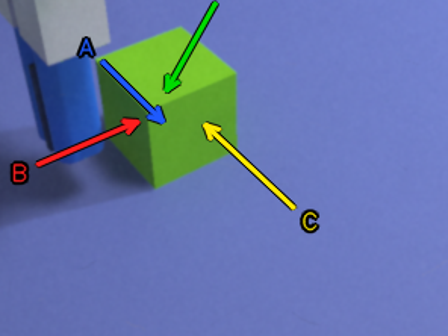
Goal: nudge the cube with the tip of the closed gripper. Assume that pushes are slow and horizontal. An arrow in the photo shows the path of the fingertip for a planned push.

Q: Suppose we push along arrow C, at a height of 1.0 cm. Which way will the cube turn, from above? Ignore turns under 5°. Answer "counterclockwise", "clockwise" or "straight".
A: counterclockwise
